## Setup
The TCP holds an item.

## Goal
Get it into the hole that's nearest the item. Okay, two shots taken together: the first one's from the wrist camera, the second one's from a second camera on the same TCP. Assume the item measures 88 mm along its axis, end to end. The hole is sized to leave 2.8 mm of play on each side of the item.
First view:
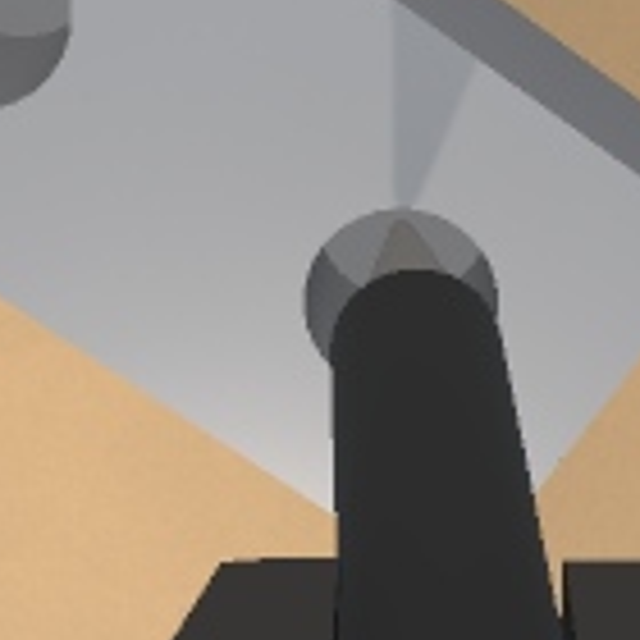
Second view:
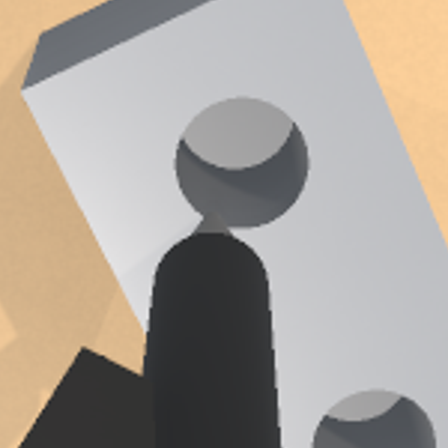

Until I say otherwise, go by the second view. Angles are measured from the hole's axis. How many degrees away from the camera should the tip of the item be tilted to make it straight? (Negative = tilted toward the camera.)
-2°
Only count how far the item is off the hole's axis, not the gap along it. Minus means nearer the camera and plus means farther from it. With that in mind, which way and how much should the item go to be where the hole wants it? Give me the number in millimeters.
-5.2 mm
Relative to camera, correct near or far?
Near
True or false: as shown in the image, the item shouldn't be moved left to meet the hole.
True
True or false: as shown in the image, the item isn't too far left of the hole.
False
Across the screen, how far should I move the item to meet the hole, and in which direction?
3.8 mm to the right
